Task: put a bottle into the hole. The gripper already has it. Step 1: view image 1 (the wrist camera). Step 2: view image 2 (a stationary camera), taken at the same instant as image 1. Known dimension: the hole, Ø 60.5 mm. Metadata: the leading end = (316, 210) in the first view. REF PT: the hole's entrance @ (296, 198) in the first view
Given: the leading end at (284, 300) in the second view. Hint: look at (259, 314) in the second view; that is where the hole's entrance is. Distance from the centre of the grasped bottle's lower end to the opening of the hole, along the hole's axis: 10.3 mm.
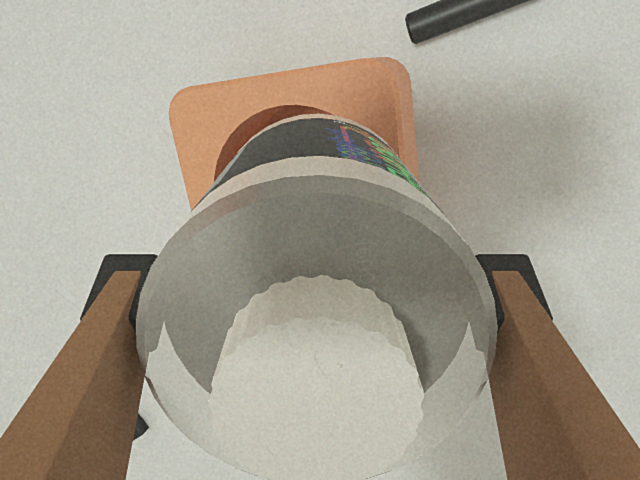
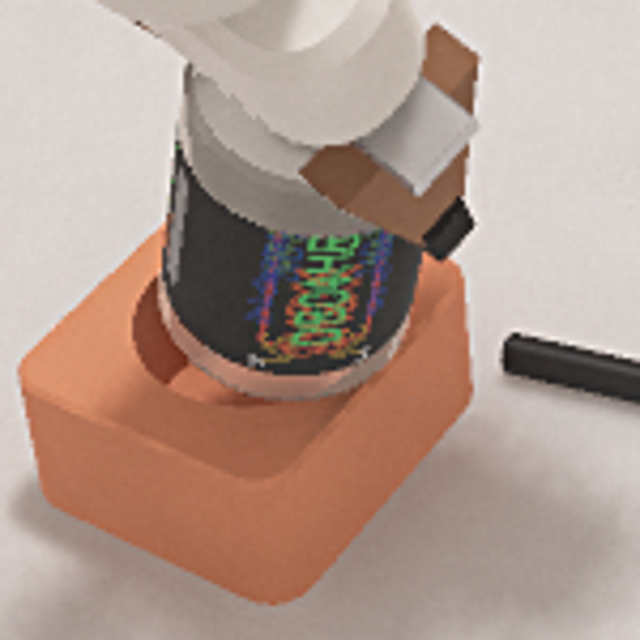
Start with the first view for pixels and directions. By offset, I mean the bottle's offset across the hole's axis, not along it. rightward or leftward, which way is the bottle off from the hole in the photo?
rightward
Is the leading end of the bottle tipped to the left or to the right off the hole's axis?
Left
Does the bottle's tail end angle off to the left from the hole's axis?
No
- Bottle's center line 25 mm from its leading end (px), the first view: (316, 239)
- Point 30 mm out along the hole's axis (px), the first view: (263, 228)
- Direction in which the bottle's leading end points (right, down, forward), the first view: [0.00, -0.37, 0.93]
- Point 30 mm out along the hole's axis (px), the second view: (246, 219)
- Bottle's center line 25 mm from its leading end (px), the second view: (295, 234)
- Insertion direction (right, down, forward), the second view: [0.05, 0.82, 0.56]
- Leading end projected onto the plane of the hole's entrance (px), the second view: (288, 332)
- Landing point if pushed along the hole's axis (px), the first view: (325, 201)
